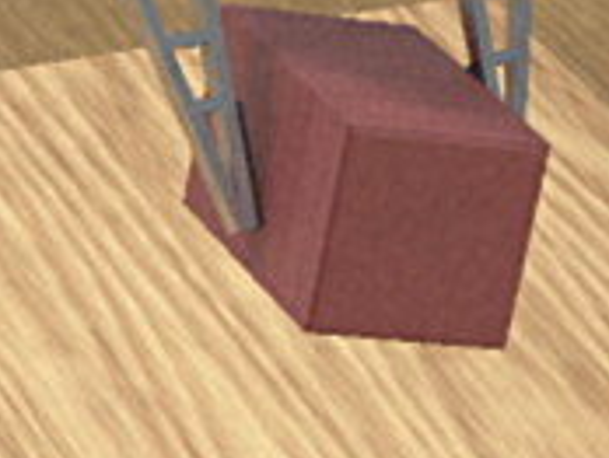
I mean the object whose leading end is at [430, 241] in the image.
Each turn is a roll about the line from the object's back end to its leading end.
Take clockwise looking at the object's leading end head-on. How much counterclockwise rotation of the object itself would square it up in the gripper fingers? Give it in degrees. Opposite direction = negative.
15.2
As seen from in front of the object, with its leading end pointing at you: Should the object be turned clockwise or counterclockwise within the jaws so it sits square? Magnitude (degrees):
Counterclockwise, 15.2°
